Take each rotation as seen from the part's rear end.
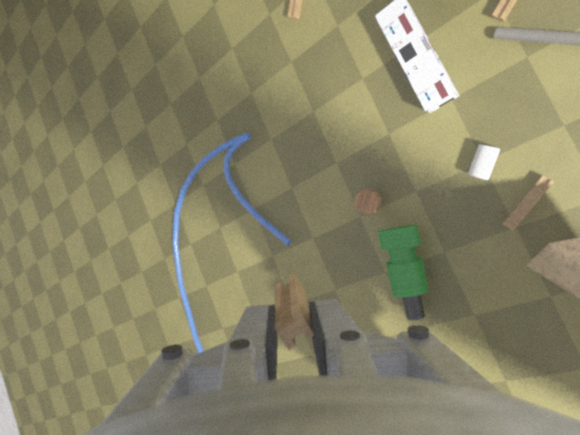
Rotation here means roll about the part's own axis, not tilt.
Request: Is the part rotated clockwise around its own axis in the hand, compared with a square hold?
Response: no
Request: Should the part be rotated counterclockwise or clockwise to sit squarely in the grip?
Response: clockwise
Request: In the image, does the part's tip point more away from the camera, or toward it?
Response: away
